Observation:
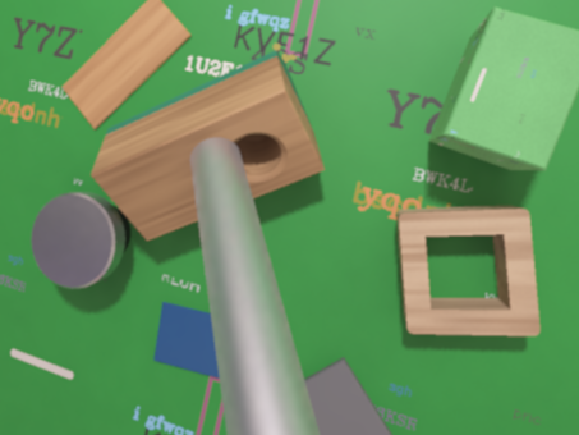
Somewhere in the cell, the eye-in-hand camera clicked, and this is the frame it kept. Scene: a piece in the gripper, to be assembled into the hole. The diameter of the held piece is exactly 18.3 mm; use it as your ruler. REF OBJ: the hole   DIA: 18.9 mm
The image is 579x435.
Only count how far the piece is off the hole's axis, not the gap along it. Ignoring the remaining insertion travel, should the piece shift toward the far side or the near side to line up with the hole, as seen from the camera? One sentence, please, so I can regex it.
It should shift toward the far side.
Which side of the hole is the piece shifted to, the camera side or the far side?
The camera side, 1.5 mm.
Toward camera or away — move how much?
1.5 mm away from the camera.
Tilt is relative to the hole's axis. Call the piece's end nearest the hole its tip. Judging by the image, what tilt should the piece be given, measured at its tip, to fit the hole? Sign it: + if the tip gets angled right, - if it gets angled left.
8°
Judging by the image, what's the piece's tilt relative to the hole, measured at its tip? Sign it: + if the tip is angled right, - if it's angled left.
-8°
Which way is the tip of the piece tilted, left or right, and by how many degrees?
Left, 8 degrees
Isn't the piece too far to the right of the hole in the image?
No
